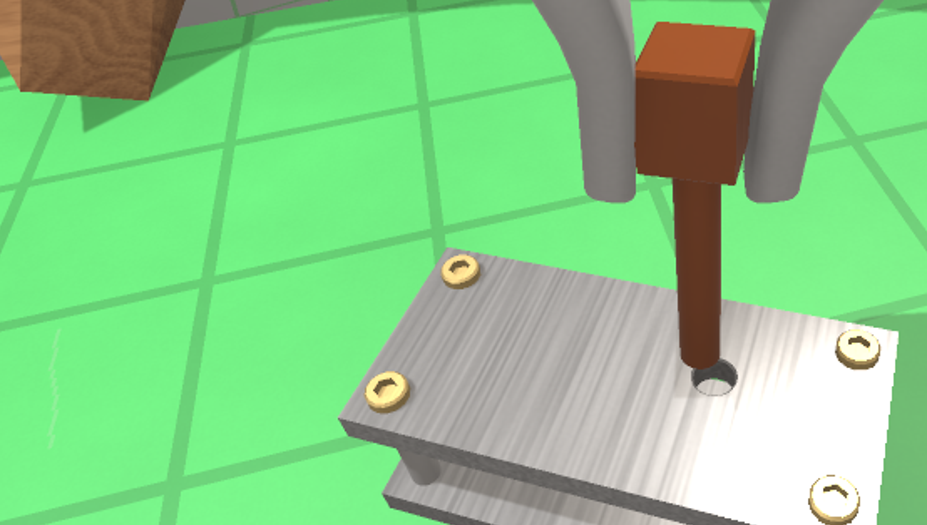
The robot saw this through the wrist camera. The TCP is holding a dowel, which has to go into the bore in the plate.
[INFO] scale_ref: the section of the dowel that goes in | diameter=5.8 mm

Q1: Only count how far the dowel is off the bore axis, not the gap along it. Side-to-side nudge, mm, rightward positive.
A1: 2.0 mm

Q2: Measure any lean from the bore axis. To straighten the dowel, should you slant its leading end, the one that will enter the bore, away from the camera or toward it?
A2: away

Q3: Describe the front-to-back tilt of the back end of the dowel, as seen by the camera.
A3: Leaning away from the camera

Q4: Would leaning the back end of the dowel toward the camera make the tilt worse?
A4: No
